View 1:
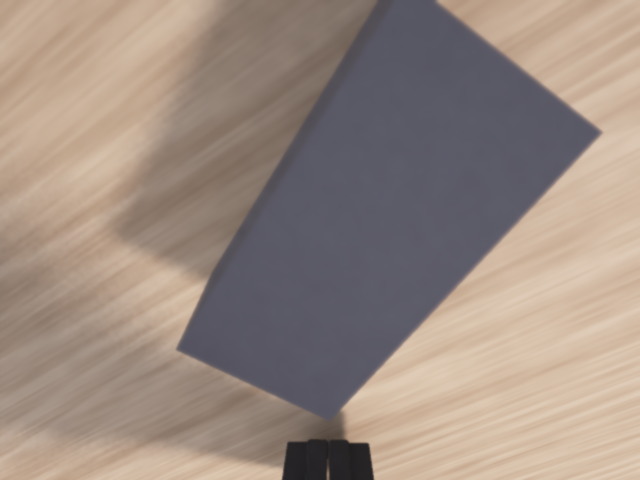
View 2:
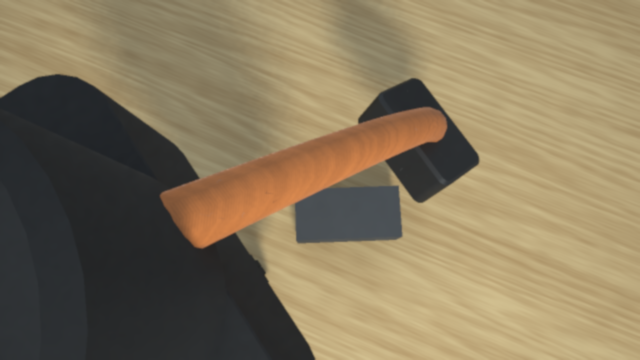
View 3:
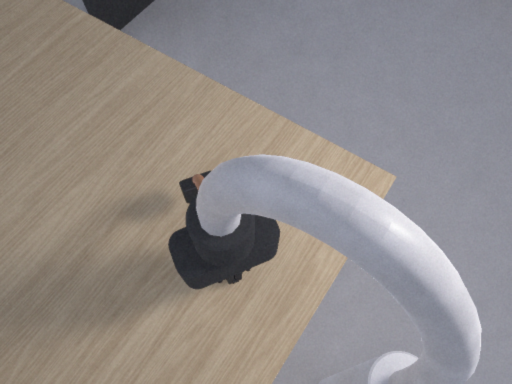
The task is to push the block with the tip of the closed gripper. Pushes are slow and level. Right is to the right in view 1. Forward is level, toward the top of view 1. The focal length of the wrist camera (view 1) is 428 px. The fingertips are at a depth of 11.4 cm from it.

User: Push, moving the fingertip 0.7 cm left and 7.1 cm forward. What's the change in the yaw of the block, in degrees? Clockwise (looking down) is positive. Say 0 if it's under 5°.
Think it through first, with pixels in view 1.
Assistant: The push goes from [328, 469] to [292, 230].
In view 1, it goes mostly up.
The center of mass is at [354, 221]. Projected to the push's height, it's at [353, 209].
The push's line passes left of the center of mass.
Pushing up, left of the center of mass, turns it clockwise.
Answer: 20
